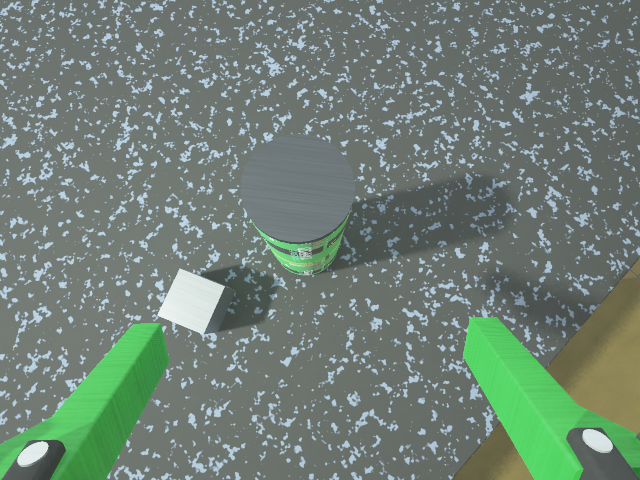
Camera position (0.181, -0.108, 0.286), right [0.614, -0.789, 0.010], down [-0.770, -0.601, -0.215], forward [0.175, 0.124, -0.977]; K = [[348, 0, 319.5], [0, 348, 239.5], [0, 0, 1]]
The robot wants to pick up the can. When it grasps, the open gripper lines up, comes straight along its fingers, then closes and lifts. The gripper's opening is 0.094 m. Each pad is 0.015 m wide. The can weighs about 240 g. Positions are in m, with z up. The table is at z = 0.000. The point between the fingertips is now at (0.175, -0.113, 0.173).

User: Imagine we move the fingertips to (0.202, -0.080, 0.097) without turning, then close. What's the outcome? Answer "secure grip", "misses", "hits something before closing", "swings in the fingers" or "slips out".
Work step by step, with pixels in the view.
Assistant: Open fingertips: (213, 254) and (383, 251)
Their height above the table: 0.097 m
Way in: clear.
The fingers overlap it by 0.014 m from their tips.
They meet a corner or a slope.
That's too steep for friction to hold.
Answer: slips out

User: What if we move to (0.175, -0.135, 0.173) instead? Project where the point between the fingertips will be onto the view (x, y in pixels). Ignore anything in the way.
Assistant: (374, 387)

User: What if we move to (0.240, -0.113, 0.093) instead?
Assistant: (386, 237)

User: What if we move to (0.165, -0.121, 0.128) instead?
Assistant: (316, 363)

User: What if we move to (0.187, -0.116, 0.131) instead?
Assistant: (338, 317)

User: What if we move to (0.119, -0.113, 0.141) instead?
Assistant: (224, 457)

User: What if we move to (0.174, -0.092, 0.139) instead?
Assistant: (275, 305)

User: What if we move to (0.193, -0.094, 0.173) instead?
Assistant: (306, 259)

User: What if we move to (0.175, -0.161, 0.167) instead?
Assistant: (438, 438)
